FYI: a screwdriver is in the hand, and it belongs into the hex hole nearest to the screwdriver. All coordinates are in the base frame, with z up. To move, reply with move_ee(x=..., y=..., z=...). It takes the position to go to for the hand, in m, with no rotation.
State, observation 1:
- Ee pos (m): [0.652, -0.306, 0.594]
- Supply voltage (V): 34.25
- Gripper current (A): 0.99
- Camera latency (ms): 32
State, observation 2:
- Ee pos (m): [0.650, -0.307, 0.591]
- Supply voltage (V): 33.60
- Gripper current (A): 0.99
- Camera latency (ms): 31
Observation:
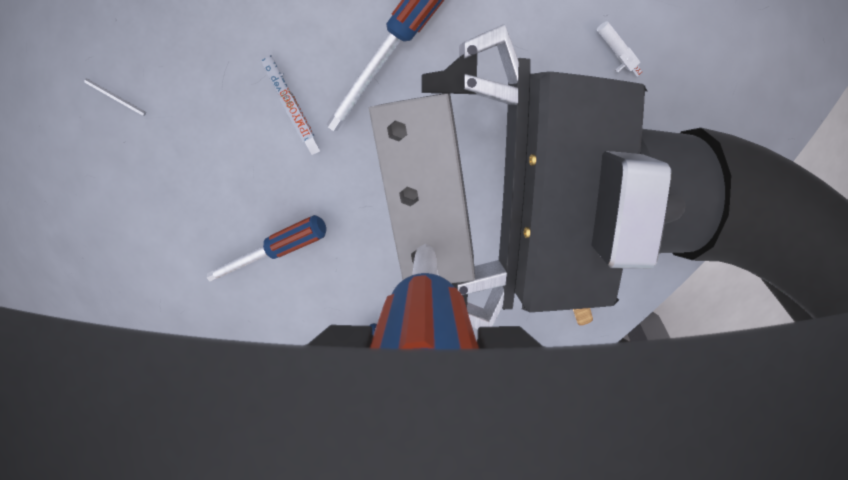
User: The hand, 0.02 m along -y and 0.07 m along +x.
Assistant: move_ee(x=0.720, y=-0.327, z=0.591)
